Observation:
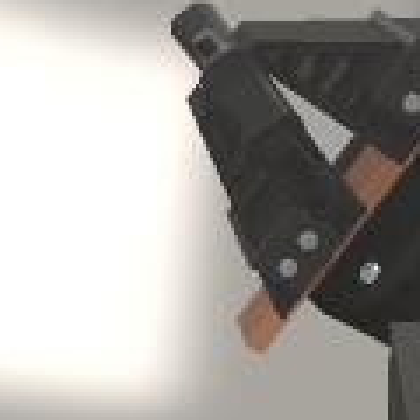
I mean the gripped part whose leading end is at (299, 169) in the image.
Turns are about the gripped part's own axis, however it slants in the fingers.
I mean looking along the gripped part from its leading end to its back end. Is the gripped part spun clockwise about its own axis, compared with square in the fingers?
Yes
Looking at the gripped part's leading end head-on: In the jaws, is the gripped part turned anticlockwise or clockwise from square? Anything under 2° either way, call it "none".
Clockwise
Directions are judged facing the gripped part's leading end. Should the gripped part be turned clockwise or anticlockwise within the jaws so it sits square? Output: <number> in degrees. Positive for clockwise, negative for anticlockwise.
-18
